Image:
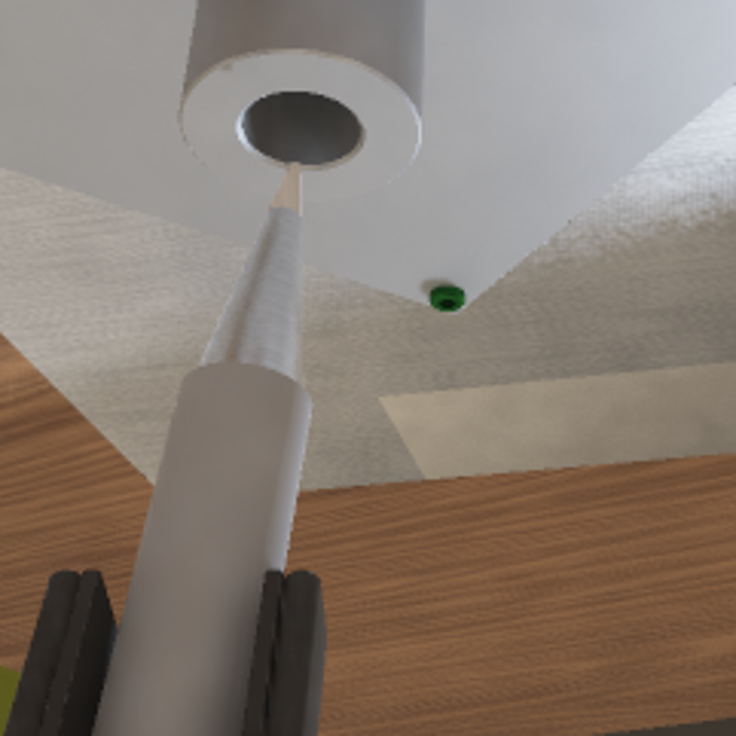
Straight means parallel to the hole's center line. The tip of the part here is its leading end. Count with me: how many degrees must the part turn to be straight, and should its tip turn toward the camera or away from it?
3 degrees, toward the camera.
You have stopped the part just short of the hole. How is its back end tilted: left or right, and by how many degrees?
Left, 5°
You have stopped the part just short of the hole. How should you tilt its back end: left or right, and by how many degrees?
Right, 5°
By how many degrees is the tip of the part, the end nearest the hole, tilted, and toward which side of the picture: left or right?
5° to the right
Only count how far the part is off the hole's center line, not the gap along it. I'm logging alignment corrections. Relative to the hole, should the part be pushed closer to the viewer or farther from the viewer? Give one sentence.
It should be pushed farther from the viewer.
